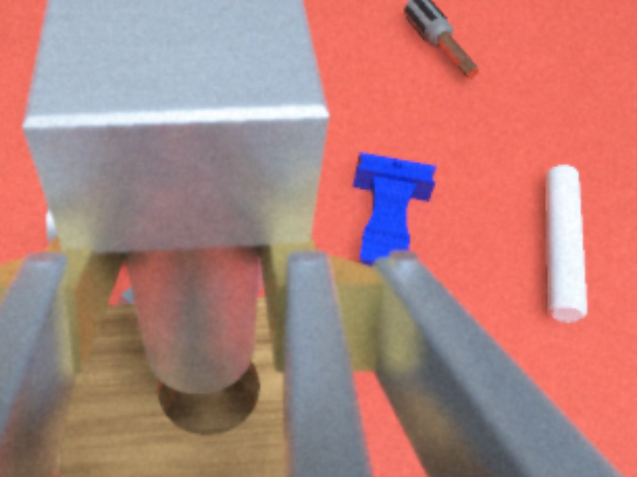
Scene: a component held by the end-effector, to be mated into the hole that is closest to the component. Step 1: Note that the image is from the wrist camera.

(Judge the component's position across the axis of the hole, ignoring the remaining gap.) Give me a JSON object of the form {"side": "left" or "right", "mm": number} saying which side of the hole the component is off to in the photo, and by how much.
{"side": "left", "mm": 1.7}
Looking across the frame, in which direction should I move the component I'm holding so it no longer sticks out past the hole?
To the right.
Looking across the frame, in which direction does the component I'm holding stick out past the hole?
To the left.
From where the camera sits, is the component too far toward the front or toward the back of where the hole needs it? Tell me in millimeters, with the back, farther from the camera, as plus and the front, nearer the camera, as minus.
+2.3 mm
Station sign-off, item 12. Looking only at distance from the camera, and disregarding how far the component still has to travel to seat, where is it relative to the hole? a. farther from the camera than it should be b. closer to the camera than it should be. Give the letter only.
a
